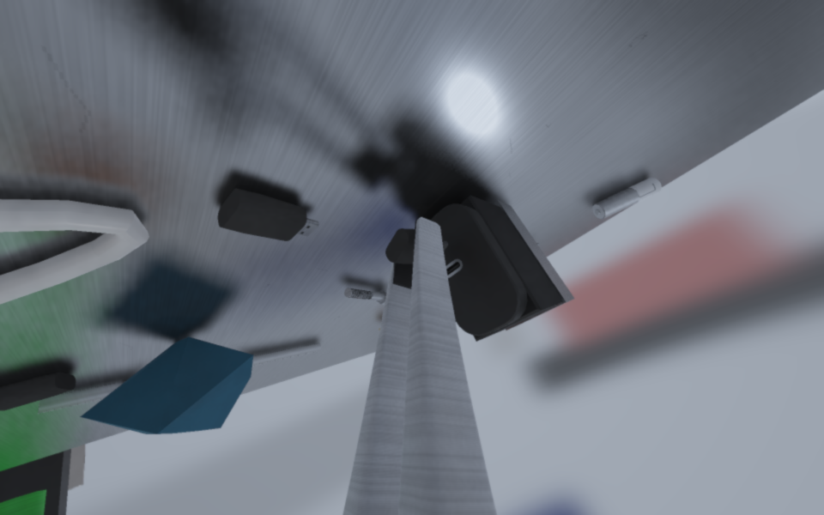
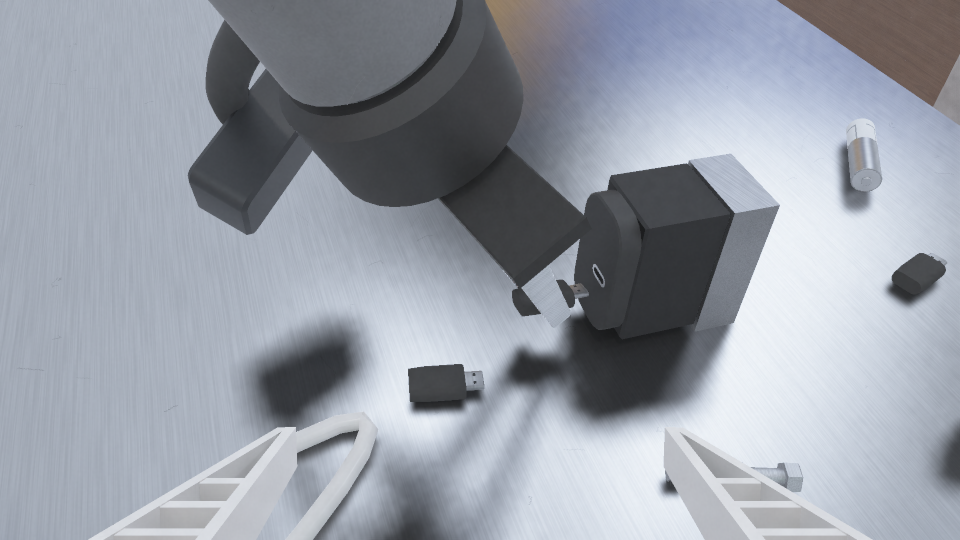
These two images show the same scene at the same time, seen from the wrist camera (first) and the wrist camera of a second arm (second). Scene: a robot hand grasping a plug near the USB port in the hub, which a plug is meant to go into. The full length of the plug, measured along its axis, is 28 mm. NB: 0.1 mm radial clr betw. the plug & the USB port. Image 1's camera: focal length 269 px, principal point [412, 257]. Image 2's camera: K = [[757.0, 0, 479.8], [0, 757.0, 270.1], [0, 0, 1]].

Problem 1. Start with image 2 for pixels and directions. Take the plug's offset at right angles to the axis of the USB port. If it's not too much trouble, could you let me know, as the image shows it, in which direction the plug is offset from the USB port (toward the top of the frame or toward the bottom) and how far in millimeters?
Toward the bottom of the frame, 4.3 mm

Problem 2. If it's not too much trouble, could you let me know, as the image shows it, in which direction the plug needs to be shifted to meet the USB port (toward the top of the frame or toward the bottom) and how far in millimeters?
Toward the top of the frame, 4.3 mm

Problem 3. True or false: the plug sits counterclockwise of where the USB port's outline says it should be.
True.

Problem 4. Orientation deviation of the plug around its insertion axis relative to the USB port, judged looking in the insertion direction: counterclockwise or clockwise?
counterclockwise

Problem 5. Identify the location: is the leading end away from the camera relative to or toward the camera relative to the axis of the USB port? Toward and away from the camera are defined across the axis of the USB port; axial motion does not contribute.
Away

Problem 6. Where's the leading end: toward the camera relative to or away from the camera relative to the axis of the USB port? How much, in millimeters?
7.6 mm away

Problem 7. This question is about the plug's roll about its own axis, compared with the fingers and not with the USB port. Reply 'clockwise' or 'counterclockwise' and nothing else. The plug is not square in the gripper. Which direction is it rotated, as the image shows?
counterclockwise
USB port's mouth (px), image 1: [452, 268]
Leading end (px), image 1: [442, 249]
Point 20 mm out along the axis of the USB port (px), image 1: [422, 268]
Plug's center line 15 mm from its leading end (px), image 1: [419, 247]
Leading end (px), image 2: [584, 289]
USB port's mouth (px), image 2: [598, 275]
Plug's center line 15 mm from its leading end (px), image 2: [548, 296]
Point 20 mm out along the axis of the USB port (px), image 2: [549, 285]
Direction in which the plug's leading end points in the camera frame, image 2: [0.95, -0.18, 0.24]
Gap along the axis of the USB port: 3.6 mm
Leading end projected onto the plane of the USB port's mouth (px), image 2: [593, 287]
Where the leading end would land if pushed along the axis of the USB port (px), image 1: [446, 249]

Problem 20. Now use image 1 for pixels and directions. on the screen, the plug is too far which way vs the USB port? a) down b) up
b
